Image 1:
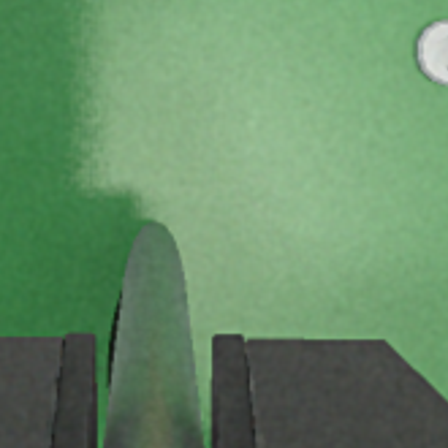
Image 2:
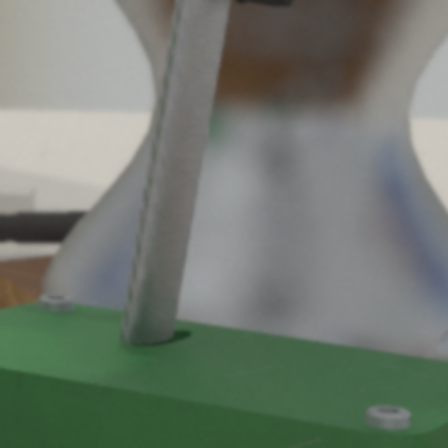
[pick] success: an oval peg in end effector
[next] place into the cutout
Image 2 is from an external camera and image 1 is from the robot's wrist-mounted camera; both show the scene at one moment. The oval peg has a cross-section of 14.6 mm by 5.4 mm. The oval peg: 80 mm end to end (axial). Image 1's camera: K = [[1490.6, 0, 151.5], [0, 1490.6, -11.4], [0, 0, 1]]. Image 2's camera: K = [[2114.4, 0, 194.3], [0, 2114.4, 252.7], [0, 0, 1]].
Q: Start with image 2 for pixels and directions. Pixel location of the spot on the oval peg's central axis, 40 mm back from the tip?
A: [193, 58]
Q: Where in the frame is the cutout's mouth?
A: [162, 337]
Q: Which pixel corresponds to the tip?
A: [146, 337]
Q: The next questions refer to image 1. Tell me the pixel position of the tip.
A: [154, 310]
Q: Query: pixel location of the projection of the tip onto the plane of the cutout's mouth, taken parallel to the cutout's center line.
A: [153, 309]
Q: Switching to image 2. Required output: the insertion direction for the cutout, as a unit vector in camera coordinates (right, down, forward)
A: [-0.05, 0.99, 0.16]
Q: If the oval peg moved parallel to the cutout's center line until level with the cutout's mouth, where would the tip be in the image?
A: [146, 340]
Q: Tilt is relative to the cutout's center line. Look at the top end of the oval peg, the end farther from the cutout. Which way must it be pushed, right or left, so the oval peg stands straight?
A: Left
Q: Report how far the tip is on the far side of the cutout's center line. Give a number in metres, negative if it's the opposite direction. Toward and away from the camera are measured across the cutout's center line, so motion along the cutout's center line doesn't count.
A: -0.0027
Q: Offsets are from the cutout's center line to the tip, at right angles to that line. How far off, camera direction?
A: 2.7 mm too close to the camera.
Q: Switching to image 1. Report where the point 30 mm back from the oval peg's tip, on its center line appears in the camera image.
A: [153, 403]
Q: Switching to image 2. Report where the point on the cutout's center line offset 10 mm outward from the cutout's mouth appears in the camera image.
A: [165, 269]
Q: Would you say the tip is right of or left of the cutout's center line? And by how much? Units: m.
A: Left, 0.0022 m
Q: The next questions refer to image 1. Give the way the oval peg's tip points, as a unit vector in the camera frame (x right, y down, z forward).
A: [0.00, 0.02, 1.00]
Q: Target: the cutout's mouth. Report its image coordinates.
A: [142, 351]
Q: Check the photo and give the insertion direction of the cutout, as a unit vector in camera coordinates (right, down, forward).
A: [-0.10, 0.07, 0.99]
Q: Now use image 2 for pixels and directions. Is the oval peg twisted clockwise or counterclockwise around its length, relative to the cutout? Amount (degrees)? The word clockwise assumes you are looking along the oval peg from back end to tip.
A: Counterclockwise, 5.3 deg
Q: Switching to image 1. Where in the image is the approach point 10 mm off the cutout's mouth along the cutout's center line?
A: [154, 373]
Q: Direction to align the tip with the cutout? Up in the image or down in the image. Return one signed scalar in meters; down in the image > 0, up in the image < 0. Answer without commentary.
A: 0.0034
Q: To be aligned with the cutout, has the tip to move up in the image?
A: No
